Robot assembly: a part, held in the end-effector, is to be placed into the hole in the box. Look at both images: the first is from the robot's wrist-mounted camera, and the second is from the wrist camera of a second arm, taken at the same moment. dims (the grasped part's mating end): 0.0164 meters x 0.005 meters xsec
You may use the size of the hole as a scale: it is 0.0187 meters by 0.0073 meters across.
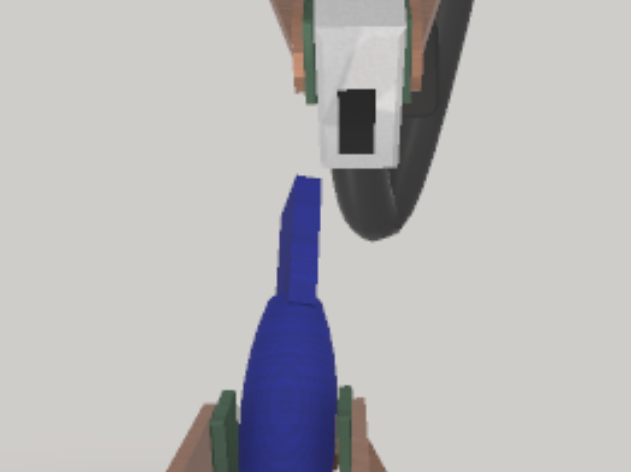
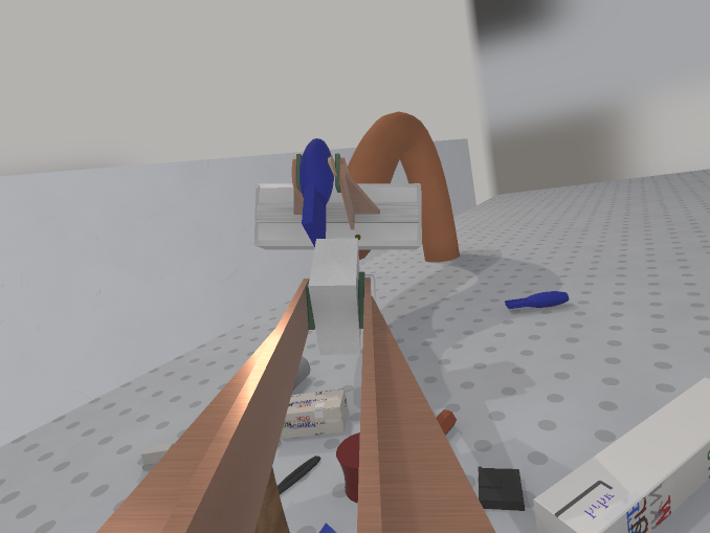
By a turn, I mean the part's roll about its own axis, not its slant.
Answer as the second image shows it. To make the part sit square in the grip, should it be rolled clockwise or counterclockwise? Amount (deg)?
Clockwise, 15°

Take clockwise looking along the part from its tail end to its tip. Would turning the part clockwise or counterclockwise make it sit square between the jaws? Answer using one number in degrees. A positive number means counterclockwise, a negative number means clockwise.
+15

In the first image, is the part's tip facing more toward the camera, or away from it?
Away

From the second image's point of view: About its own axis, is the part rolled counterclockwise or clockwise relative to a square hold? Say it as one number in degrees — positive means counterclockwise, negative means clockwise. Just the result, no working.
+15

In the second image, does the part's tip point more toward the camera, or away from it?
Toward
